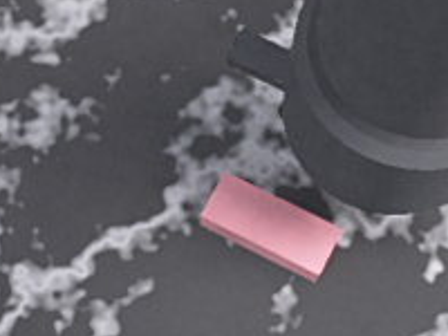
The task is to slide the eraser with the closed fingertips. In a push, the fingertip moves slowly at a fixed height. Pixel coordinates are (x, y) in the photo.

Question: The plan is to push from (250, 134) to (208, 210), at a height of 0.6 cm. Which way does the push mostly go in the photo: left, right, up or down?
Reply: down

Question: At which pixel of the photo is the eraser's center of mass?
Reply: (270, 227)

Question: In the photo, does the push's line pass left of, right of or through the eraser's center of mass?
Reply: Left of it

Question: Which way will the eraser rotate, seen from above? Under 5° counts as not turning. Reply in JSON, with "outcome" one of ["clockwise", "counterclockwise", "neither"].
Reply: {"outcome": "counterclockwise"}
